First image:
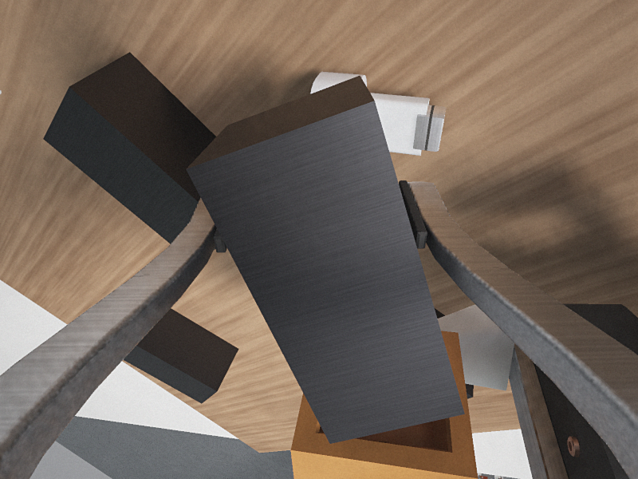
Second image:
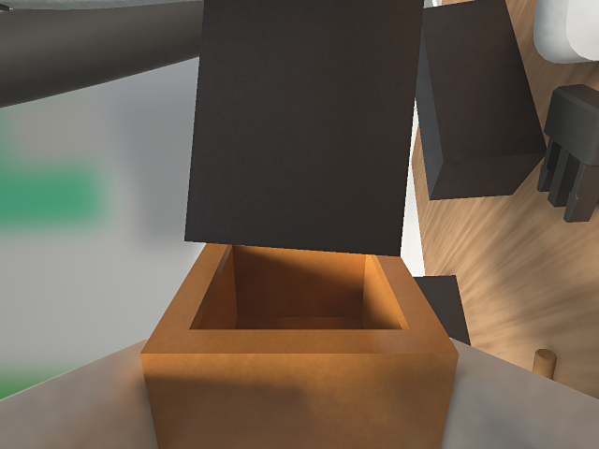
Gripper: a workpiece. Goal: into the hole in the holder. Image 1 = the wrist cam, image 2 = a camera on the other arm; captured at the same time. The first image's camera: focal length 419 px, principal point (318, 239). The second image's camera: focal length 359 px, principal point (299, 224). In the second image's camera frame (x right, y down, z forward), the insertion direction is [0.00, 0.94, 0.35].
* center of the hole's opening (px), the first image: (384, 384)
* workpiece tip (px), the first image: (386, 377)
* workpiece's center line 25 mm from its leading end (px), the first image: (363, 316)
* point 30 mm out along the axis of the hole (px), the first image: (392, 321)
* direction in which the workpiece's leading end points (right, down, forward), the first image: [0.34, 0.84, 0.43]
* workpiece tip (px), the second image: (283, 241)
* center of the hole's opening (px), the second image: (299, 275)
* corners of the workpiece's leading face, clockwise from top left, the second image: (184, 241), (202, 230), (339, 240), (400, 256)
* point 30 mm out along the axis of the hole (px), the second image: (299, 144)
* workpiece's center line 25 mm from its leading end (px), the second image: (292, 128)
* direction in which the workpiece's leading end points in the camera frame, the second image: [-0.09, 1.00, 0.02]
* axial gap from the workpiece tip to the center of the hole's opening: 8.9 mm
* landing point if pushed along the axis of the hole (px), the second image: (283, 276)
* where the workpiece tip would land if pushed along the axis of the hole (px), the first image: (384, 393)

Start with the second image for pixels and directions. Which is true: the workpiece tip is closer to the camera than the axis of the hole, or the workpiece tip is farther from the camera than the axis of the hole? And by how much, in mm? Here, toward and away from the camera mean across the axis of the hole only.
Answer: 0.0 mm

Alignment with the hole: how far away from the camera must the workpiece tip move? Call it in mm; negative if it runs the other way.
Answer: 0.0

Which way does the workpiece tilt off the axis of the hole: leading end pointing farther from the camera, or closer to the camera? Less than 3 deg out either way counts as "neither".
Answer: closer

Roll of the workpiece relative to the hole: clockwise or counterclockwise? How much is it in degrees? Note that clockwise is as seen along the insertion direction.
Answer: 10 deg counterclockwise

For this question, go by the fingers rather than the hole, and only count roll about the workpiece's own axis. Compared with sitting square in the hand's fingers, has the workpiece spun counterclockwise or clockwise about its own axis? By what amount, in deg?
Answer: 1 deg clockwise

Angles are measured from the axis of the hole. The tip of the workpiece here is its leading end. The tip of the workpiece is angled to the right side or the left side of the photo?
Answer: It is angled to the left side.

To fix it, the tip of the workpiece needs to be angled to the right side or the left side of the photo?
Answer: It needs to be angled to the right side.
